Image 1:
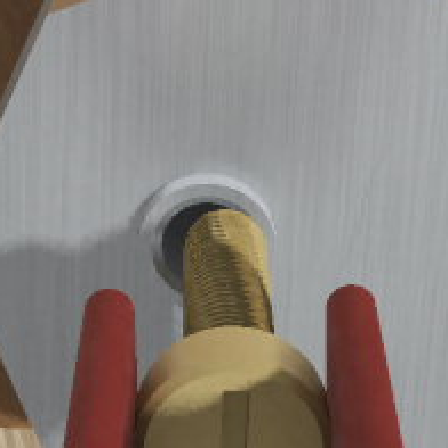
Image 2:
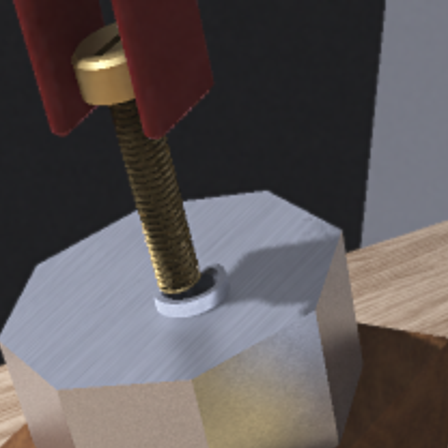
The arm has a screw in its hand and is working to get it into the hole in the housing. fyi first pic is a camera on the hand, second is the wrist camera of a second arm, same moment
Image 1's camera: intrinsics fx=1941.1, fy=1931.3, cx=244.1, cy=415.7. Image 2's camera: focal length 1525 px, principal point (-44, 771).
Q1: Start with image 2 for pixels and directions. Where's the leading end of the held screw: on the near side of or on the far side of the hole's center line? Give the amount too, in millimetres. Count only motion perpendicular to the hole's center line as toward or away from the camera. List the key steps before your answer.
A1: Image 2: tip at (179, 281), hole at (189, 282)
Image 1: tip at (224, 246), hole at (206, 248)
Let g be the gap along the axis, d the offset away from image 2's camera, and s the offset to the right in image 2
s ≈ -1.5 mm
In image 2 it looks 0.6 mm out along the axis: 0.87 g + 0.49 d = 0.6
In image 1 it looks 1.7 mm across the axis (right is positive): 0.67 d - 0.75 s = 1.7
Solving: g = 0.2 mm, d = 0.9 mm
So: 0.9 mm to the far side
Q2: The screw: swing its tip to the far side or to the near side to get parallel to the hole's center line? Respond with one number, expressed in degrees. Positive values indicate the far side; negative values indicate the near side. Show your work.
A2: If it were straight, the screw would be seen about 61° from end-on
It's seen about 60° from end-on
Its back end leans 61 - 60 = 1° to the near side, so its tip points to the far side
So: -1
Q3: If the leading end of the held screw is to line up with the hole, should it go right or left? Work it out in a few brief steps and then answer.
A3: Tip at (179, 281), hole at (189, 282)
Gap along the axis ≈ 0.2 mm
Pushed straight in, it lands at (180, 282)
Its miss has a component of 8.8 px left
Scale that way ≈ 5.72 px/mm
Offset = 8.8 / 5.72 = 1.5 mm
So: right
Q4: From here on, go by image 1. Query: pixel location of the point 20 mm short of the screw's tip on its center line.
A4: (228, 327)
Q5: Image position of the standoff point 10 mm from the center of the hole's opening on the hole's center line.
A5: (206, 288)
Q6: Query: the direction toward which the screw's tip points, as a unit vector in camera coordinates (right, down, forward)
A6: [-0.02, -0.43, 0.90]
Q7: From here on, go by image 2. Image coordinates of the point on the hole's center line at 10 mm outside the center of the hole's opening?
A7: (177, 232)
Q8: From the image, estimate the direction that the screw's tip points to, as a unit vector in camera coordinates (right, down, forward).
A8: [0.33, 0.65, 0.68]
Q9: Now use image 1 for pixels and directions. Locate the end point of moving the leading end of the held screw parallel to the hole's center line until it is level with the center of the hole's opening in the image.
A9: (224, 245)
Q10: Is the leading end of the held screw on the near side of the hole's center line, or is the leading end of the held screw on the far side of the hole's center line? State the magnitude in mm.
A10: 0.3 mm to the near side
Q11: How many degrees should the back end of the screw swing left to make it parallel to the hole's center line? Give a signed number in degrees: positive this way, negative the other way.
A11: 1
